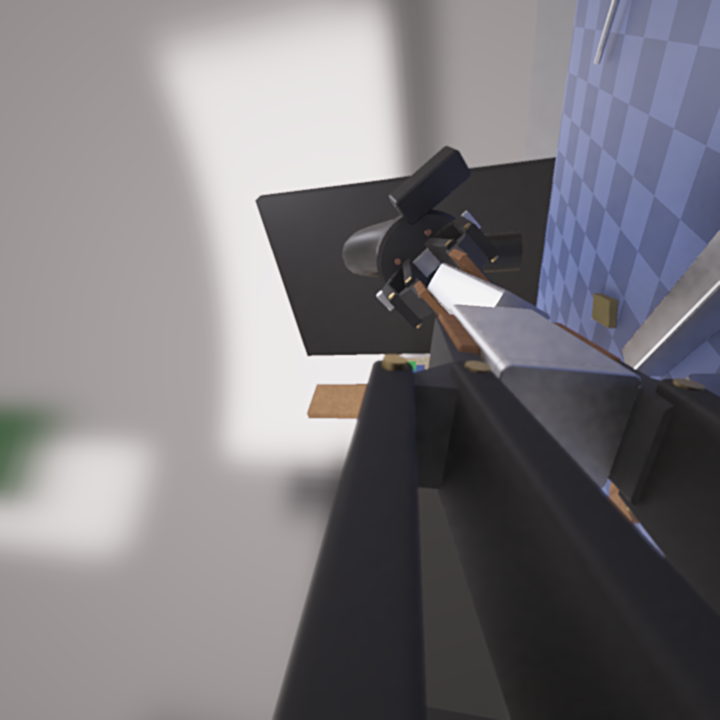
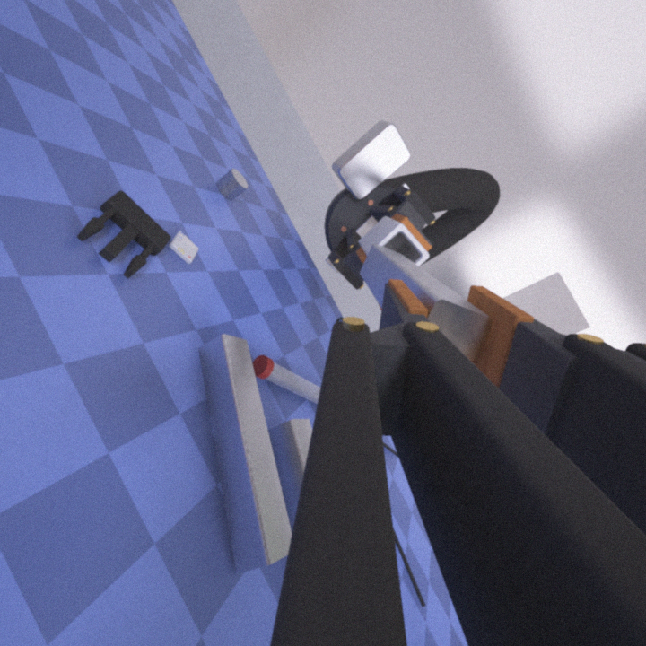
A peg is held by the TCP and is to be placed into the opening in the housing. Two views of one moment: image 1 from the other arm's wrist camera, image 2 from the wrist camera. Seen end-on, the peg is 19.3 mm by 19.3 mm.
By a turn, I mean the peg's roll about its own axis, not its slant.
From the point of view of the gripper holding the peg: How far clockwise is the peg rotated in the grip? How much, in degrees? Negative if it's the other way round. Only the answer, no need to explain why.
18

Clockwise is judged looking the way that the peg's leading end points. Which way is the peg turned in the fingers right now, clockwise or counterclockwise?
Clockwise

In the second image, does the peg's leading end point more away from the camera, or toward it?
Away
